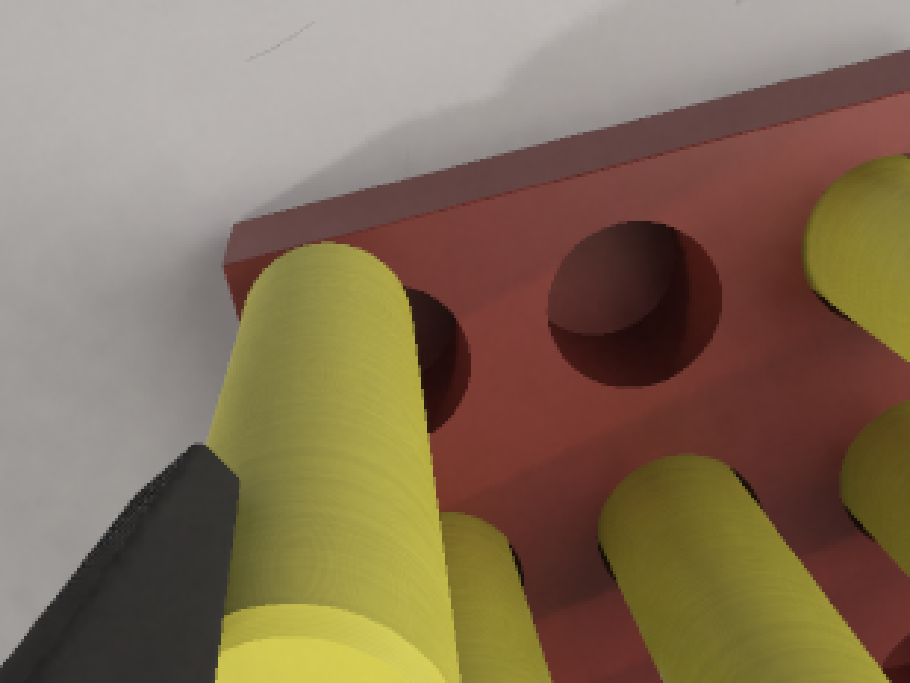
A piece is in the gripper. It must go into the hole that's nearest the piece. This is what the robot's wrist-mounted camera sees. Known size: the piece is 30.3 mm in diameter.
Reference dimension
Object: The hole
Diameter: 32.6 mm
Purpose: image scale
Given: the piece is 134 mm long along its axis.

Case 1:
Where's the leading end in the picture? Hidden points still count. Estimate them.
[327, 322]
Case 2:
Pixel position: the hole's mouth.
[385, 366]
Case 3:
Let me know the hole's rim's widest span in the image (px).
171 px
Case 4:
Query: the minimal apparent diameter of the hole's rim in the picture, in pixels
161 px
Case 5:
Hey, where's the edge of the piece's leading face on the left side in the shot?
[255, 329]
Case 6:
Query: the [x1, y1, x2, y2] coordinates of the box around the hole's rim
[300, 284, 470, 445]
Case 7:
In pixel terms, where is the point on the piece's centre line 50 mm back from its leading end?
[320, 422]
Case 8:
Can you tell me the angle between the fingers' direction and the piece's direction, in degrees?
2°
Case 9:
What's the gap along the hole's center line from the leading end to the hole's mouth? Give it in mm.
11.6 mm
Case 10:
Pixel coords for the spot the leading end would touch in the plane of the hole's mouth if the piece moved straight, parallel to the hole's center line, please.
[327, 304]
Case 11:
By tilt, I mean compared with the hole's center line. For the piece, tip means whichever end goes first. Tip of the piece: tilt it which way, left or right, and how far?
2° to the left
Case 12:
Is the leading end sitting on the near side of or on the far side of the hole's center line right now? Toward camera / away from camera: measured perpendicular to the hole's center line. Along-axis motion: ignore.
Near side
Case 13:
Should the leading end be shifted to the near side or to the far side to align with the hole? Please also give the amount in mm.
Far side, 13.4 mm
